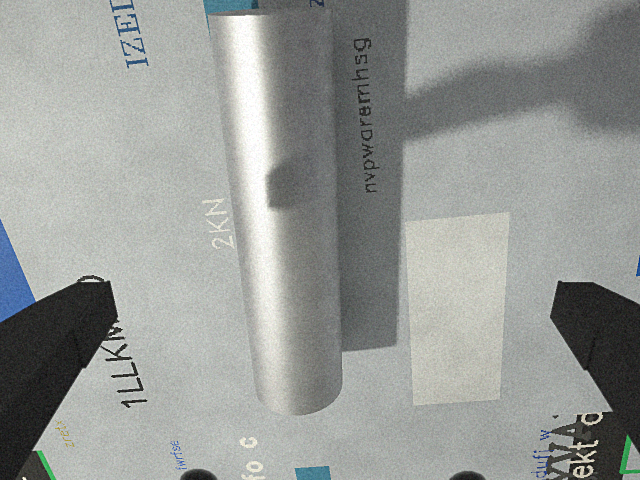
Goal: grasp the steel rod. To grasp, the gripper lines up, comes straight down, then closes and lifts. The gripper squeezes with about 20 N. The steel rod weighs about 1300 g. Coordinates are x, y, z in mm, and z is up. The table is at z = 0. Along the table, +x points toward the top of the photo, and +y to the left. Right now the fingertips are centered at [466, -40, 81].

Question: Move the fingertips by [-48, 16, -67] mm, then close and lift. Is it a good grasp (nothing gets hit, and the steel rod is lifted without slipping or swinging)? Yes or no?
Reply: No
